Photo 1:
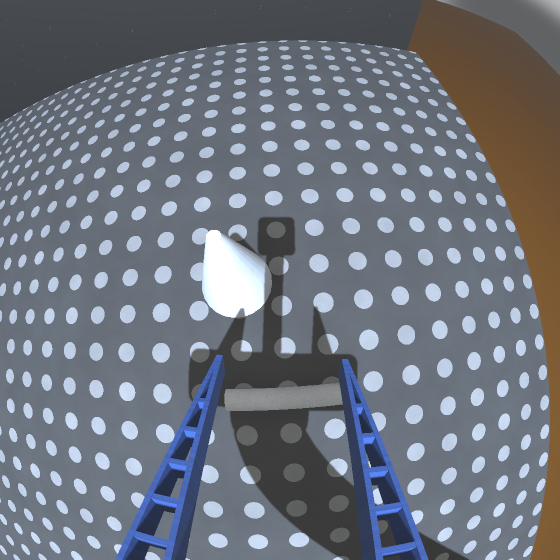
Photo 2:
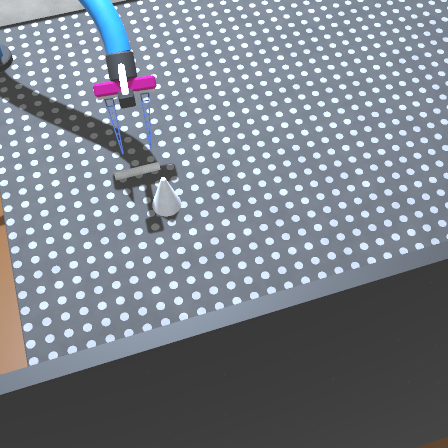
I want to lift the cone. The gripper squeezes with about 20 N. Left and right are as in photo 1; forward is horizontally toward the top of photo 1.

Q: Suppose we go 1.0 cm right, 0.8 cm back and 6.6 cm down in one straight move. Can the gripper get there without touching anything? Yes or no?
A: Yes
